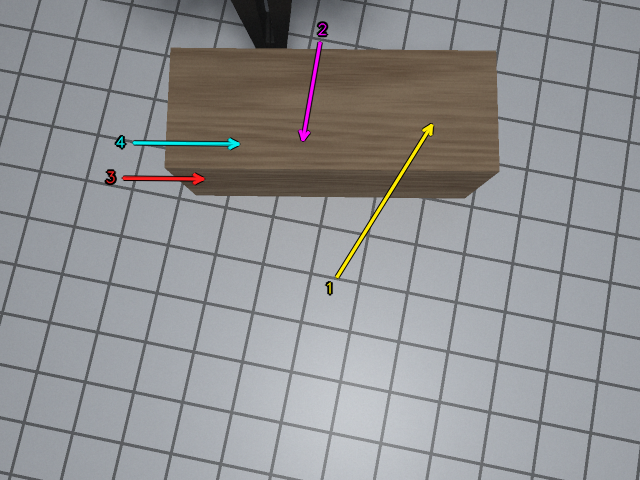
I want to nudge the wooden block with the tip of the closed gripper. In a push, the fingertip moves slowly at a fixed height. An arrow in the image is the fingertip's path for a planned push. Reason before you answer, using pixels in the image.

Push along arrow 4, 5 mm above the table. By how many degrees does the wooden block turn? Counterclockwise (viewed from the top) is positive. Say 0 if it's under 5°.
Center of mass: (331, 130)
Path: (134, 142) to (237, 143)
The line of the push goes through the center of mass.
That leaves almost no lever to turn it.
Answer: 0
